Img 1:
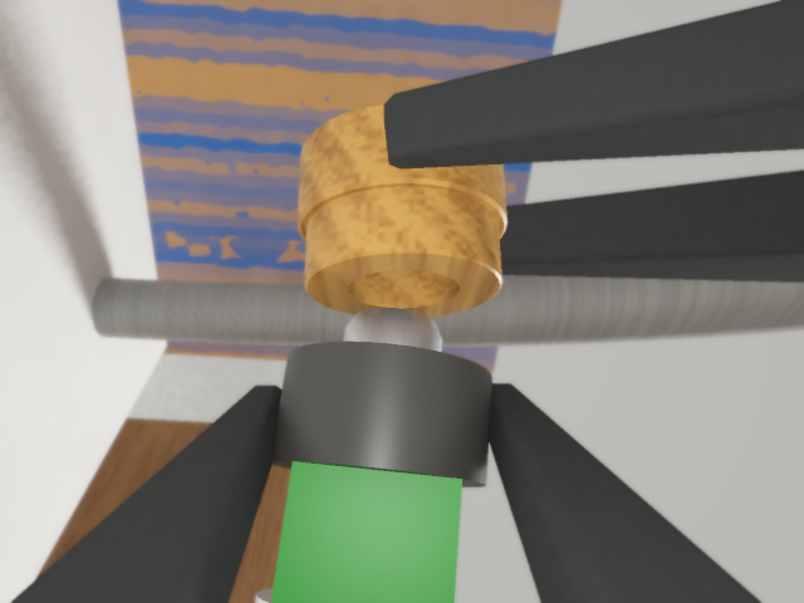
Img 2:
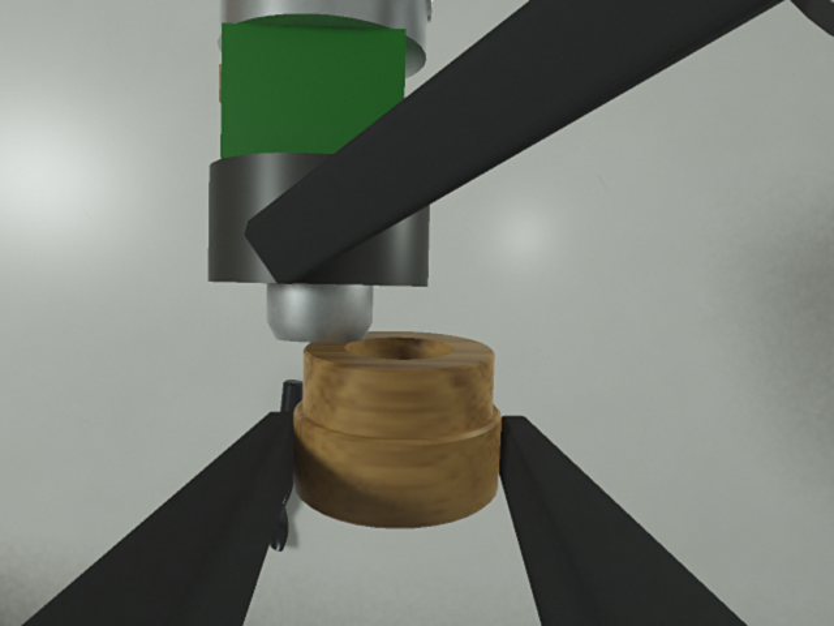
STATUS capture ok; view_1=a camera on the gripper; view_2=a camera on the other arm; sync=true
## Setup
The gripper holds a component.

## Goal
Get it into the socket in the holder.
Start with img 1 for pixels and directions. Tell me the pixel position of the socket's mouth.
(403, 290)

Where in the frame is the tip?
(395, 320)

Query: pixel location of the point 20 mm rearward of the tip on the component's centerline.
(383, 430)

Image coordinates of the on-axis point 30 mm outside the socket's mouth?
(406, 480)

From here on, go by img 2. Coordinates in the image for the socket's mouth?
(399, 347)

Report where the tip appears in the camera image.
(319, 338)

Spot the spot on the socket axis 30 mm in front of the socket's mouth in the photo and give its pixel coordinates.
(403, 166)

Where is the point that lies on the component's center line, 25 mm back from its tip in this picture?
(322, 191)

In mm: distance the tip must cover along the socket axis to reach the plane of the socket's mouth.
1.0 mm

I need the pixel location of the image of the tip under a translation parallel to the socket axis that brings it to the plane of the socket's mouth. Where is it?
(319, 344)

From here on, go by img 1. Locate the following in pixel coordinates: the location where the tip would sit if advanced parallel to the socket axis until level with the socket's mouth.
(394, 315)

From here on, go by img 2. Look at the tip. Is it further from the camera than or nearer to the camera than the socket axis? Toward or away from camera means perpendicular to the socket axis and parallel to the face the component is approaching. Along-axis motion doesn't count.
further

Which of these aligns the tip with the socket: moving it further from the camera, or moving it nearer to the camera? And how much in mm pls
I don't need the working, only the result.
2.0 mm nearer

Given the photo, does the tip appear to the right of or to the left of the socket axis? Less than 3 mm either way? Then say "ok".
left

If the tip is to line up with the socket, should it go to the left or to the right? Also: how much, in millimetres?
13.5 mm right

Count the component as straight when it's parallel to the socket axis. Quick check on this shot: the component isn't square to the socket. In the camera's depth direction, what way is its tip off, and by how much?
Toward the camera, 6°

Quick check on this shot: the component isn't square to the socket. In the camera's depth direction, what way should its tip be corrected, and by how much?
Away from the camera, 6°

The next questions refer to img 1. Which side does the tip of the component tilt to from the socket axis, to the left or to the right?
right

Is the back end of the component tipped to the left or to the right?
left

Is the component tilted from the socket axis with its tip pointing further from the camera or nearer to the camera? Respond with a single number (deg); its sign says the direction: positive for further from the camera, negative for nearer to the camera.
0

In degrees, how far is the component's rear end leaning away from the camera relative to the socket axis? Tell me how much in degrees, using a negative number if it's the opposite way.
0

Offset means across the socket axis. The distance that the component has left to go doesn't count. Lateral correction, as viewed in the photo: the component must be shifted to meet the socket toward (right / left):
Right

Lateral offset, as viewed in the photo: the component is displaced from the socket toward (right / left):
Left
